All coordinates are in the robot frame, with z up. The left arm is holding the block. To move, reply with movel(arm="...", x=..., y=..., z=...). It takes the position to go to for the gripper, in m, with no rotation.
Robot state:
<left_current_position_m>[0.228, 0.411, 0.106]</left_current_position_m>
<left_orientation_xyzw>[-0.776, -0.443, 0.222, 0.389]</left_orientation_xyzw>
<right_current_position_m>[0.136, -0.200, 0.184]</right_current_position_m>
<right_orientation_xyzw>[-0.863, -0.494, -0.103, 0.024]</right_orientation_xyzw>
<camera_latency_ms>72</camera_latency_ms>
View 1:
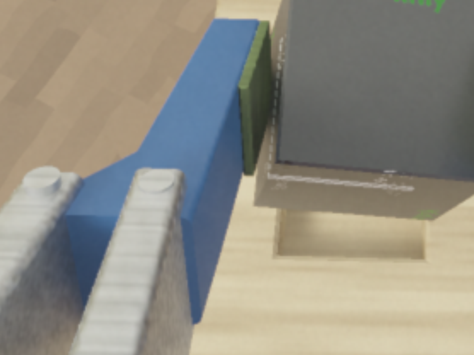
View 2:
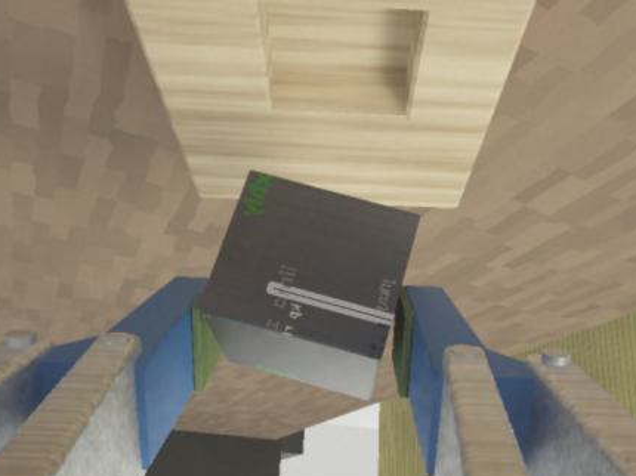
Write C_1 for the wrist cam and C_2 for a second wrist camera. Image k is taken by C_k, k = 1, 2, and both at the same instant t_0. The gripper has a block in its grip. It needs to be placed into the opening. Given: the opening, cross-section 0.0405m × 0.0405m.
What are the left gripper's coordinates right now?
[0.228, 0.411, 0.106]
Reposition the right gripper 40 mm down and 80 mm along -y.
movel(arm="right", x=0.136, y=-0.280, z=0.144)
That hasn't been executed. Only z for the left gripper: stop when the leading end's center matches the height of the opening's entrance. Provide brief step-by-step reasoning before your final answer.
Now at [0.228, 0.411, 0.106]
Move by [0.000, 0.000, -0.049]
x: 0.228 + 0.000 = 0.228
y: 0.411 + 0.000 = 0.411
z: 0.106 - 0.049 = 0.057
Answer: movel(arm="left", x=0.228, y=0.411, z=0.057)
